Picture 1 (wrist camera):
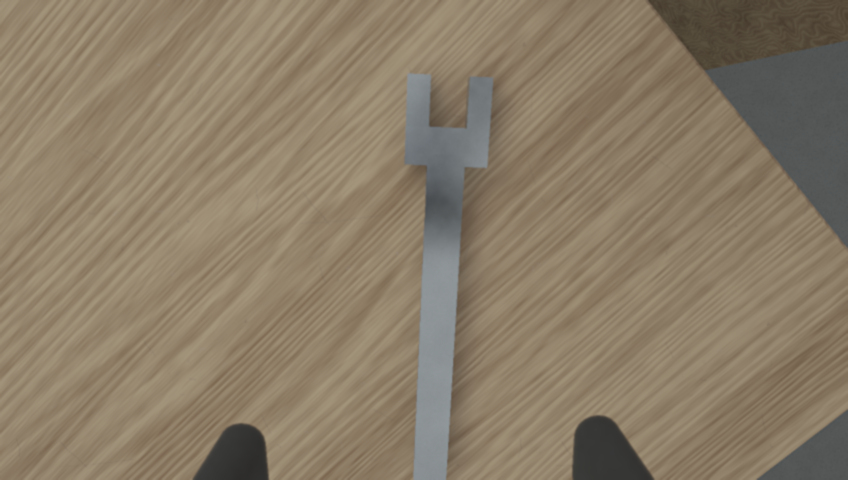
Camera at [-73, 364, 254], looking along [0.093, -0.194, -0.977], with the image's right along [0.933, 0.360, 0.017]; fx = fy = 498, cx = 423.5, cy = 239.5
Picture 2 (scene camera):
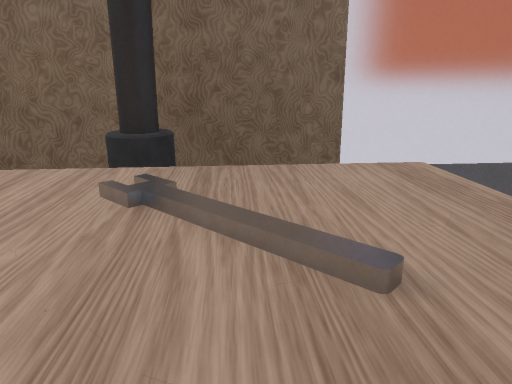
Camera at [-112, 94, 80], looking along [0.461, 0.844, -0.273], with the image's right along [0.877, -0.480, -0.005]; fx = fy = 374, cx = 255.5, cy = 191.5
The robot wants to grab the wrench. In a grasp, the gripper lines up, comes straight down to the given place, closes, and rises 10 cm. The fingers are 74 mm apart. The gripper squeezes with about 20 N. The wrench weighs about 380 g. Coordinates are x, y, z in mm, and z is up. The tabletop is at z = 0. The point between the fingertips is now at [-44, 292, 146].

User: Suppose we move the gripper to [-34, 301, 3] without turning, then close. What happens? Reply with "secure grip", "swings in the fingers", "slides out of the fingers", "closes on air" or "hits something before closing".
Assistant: secure grip

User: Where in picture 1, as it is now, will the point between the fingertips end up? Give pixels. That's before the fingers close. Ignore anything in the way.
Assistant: [441, 274]
